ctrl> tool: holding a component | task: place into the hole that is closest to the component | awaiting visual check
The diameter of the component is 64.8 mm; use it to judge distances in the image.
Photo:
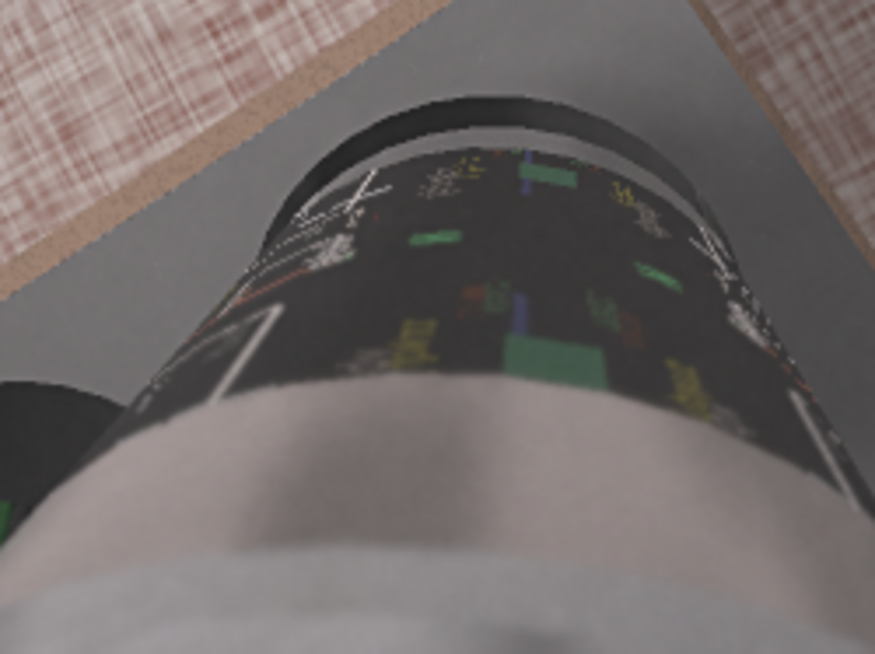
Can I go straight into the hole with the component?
Yes. It's lined up and straight, so guide it straight in.
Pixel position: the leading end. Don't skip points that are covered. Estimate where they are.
(499, 374)
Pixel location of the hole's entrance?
(495, 340)
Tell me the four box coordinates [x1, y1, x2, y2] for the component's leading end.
[260, 141, 740, 578]
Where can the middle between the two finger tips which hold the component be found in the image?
(471, 572)
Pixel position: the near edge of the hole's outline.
(519, 96)
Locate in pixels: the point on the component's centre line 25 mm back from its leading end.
(492, 452)
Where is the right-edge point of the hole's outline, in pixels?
(745, 358)
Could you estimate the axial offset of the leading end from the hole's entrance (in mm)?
10
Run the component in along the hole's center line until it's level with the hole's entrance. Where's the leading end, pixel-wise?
(501, 347)
